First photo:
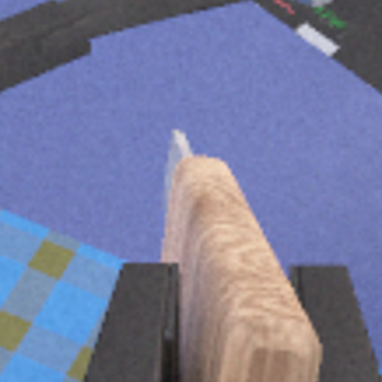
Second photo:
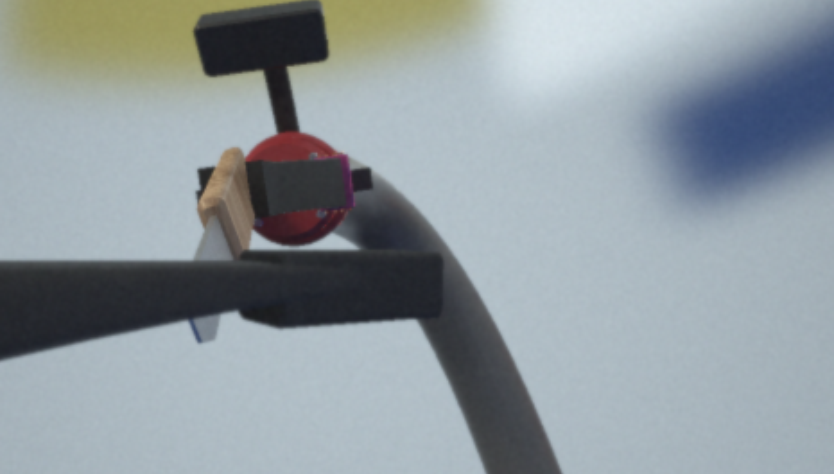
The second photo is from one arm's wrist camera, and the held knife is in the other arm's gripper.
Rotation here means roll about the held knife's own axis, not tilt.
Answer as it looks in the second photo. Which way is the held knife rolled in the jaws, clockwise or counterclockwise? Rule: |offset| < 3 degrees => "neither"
Counterclockwise

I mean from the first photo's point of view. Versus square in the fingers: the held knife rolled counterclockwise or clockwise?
Clockwise

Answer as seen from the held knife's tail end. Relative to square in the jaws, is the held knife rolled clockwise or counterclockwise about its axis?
Clockwise
